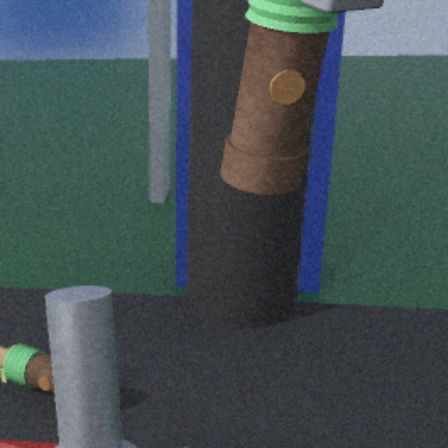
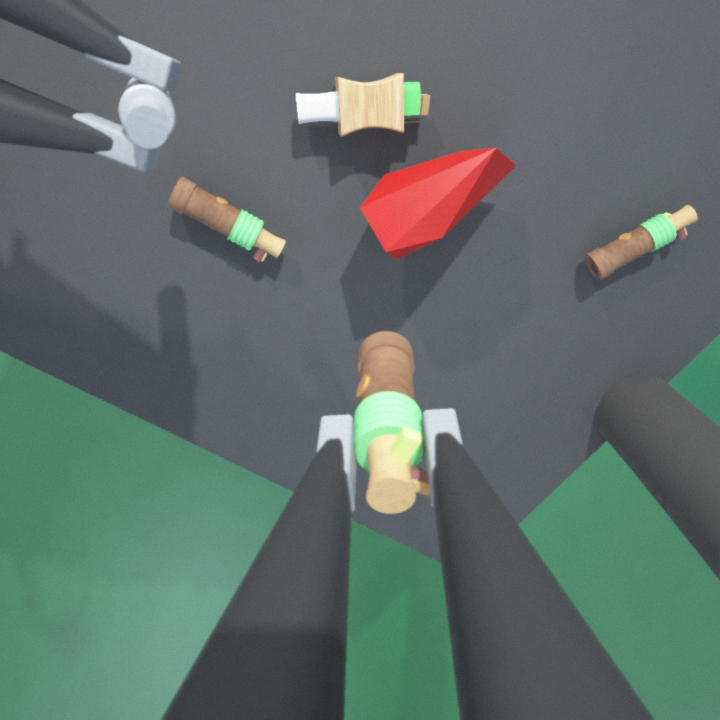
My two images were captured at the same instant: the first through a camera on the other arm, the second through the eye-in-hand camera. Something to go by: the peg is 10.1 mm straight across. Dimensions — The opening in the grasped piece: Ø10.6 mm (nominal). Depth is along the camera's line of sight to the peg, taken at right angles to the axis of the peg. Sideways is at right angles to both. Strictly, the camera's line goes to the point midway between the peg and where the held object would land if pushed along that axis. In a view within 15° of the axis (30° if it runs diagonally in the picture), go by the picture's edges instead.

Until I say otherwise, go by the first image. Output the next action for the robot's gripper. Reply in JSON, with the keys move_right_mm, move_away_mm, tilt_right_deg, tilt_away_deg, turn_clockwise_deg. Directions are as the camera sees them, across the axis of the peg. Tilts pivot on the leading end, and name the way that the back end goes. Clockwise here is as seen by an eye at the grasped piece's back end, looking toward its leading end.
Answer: {"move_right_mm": -34.2, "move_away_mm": -94.2, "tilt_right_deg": -10, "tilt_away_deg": 17, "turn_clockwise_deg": 0}
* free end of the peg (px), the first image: (78, 293)
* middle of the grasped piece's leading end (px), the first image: (260, 178)
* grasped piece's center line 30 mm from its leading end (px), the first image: (285, 52)
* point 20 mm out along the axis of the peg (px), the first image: (66, 158)
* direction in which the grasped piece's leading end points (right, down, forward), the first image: [-0.05, 0.81, 0.59]
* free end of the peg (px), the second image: (147, 127)
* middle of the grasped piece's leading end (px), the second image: (385, 354)
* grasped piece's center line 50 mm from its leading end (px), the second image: (389, 449)
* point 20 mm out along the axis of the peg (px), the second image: (146, 139)
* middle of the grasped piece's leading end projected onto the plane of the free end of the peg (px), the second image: (382, 350)
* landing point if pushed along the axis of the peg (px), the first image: (260, 192)
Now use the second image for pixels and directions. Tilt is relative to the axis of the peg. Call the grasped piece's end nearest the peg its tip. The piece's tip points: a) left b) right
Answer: b
